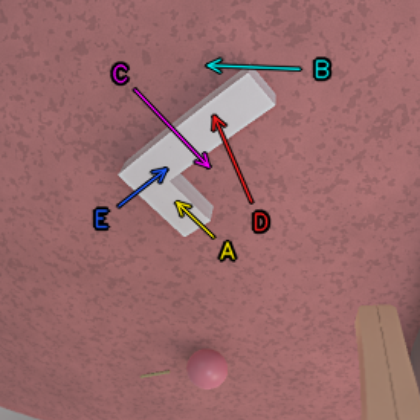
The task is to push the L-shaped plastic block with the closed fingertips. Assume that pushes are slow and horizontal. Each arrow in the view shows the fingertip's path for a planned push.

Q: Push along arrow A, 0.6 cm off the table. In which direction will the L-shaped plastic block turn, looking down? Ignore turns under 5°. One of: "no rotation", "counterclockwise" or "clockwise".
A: clockwise
